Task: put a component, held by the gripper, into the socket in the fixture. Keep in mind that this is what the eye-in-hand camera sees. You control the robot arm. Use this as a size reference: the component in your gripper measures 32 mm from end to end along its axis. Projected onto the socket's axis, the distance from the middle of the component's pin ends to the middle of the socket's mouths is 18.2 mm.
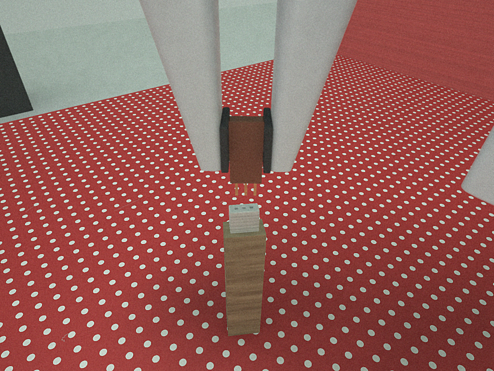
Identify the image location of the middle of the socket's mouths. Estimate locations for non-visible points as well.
[243, 207]
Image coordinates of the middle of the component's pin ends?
[245, 194]
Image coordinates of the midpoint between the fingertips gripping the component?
[246, 161]
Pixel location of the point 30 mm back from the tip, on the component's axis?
[246, 123]
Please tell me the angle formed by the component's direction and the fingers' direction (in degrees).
2°
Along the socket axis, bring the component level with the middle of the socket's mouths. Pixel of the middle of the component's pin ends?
[245, 232]
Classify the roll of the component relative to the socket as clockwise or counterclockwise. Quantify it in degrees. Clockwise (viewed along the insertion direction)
clockwise, 8°
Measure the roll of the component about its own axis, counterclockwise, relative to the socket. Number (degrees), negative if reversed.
-8
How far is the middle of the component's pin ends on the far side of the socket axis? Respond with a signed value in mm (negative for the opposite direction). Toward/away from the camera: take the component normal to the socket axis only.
-17.7
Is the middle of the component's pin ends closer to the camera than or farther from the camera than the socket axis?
closer
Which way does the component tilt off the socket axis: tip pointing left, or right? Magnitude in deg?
0°
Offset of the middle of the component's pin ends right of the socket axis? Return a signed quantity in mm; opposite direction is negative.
+0.7
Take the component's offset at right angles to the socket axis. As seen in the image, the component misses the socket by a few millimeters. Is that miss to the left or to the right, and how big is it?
To the right, 0.7 mm
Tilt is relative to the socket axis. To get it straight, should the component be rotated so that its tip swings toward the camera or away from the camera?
Toward the camera
